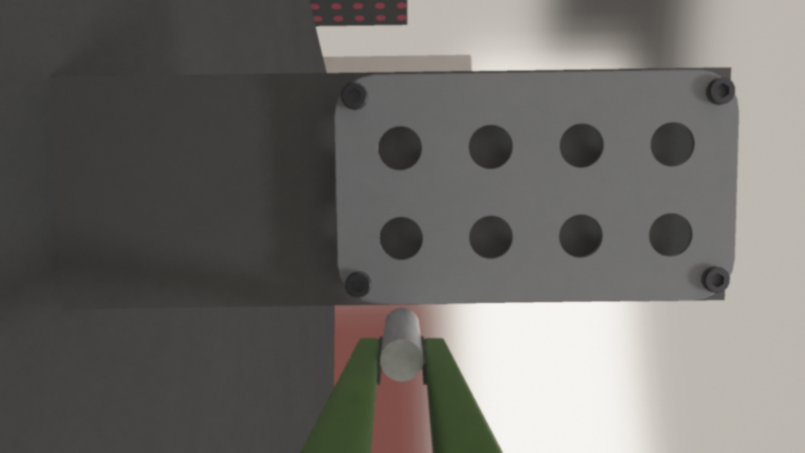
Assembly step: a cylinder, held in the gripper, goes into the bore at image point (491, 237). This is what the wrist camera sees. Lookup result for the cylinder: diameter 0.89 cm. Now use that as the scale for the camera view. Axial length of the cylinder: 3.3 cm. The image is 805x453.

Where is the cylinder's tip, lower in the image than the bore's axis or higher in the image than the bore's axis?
Lower

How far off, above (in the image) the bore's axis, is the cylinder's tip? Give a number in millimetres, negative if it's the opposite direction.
-23

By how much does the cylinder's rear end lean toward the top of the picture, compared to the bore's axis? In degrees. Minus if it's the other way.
0
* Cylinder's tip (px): (401, 324)
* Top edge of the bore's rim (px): (491, 215)
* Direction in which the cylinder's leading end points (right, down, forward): [0.00, -0.08, 1.00]
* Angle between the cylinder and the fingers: 5°
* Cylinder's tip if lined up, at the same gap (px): (491, 237)
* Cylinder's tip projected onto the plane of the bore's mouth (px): (401, 324)
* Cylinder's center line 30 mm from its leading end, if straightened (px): (401, 356)
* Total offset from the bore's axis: 32 mm
